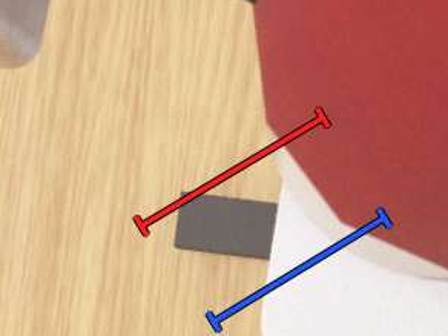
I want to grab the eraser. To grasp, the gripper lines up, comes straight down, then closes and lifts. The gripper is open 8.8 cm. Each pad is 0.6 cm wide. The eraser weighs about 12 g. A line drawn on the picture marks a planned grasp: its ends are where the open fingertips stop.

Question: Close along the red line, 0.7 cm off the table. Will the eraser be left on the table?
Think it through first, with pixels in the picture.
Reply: Open fingertips: (141, 225) and (322, 117)
Way in: clear.
The fingers overlap it by 0.5 cm from their tips.
They meet a corner or a slope.
That's too steep for friction to hold.
Answer: Yes.
